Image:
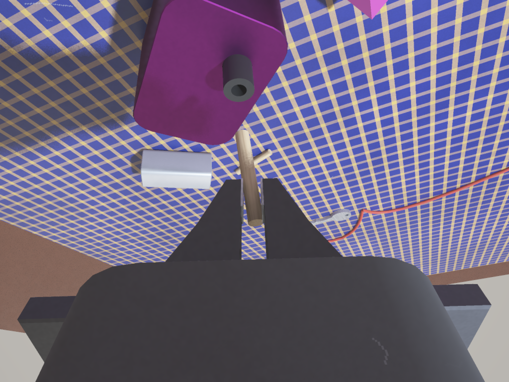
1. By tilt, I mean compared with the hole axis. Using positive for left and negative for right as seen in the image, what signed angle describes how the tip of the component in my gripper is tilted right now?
4°

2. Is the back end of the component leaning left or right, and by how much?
Right, 4°

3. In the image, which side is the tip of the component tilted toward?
Left
